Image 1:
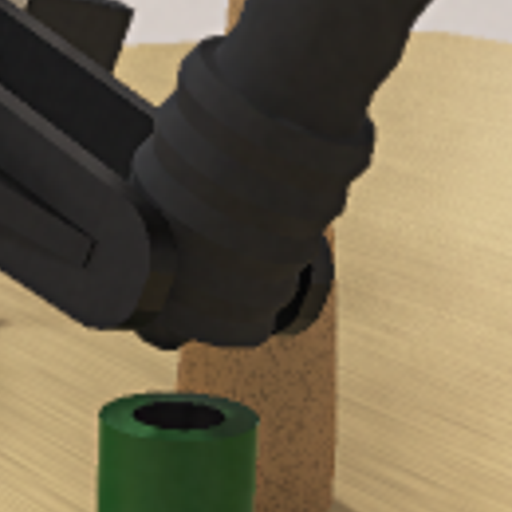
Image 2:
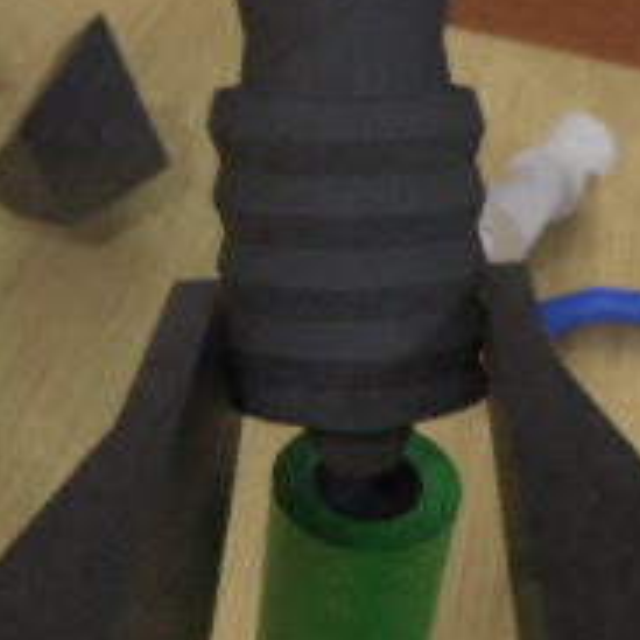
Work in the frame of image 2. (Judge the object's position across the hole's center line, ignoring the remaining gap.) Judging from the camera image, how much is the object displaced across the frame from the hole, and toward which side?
0.7 mm toward the left
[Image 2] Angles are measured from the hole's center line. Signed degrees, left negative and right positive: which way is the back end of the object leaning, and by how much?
-11°
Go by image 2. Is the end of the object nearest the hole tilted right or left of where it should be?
right
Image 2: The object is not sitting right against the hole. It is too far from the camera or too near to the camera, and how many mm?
Too near to the camera, by 5.4 mm.
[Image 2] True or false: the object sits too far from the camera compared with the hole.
False
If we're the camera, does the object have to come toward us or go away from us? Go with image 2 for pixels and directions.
away from us
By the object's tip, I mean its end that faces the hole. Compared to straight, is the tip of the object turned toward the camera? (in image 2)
Yes
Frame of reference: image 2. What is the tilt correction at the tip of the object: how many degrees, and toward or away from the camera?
25° away from the camera
